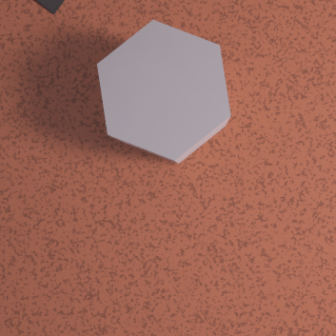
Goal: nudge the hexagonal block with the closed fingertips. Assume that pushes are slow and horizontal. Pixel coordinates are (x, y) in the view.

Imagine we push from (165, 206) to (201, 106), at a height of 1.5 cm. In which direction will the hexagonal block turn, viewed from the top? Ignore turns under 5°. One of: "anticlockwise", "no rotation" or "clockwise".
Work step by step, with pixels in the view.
In the view, it goes mostly up.
The center of mass is at (167, 98).
The push's line passes right of the center of mass.
Pushing up, right of the center of mass, turns it counterclockwise.
Answer: anticlockwise
